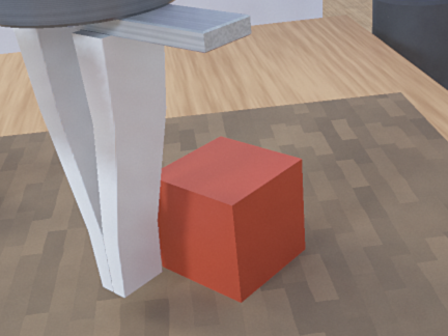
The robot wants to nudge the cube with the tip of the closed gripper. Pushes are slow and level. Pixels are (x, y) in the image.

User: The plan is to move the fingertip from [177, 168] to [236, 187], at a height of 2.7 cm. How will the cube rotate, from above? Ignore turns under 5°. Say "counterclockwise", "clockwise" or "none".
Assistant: clockwise
